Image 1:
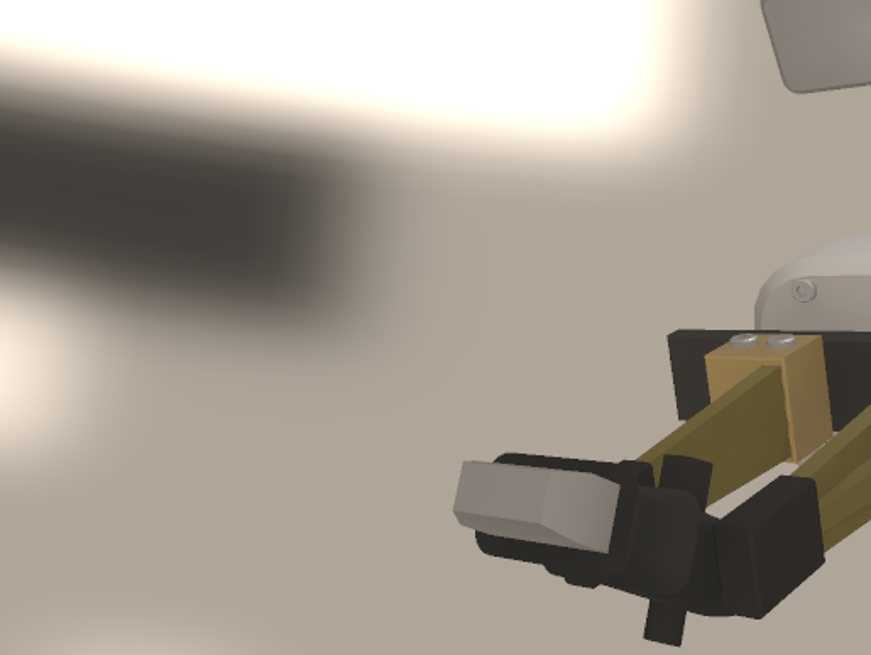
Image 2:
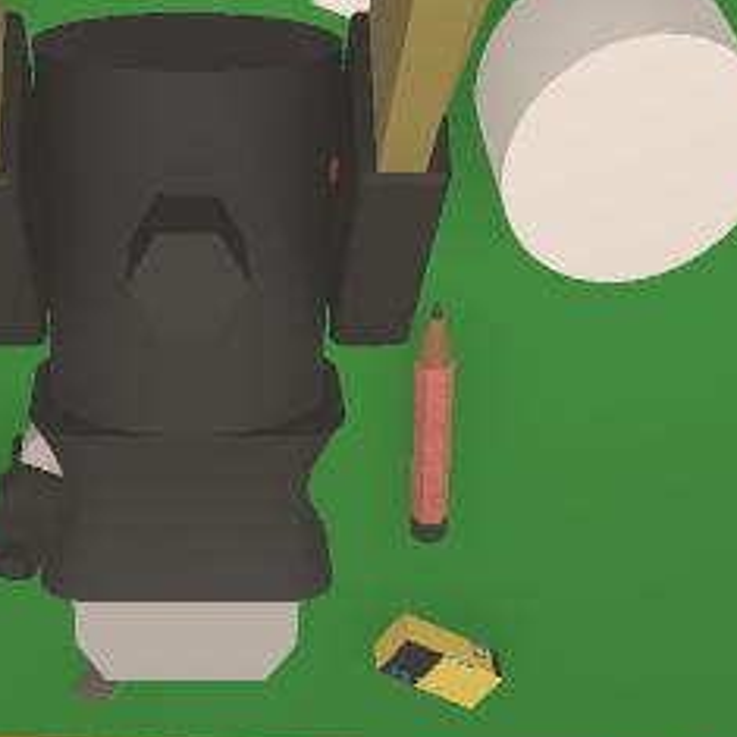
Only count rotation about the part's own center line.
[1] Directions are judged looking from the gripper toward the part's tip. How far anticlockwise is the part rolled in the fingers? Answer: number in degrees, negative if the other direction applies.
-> 0

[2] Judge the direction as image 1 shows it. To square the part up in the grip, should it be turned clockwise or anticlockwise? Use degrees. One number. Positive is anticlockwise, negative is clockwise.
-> 0

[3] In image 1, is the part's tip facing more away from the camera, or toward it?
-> toward

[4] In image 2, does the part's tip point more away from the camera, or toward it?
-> away
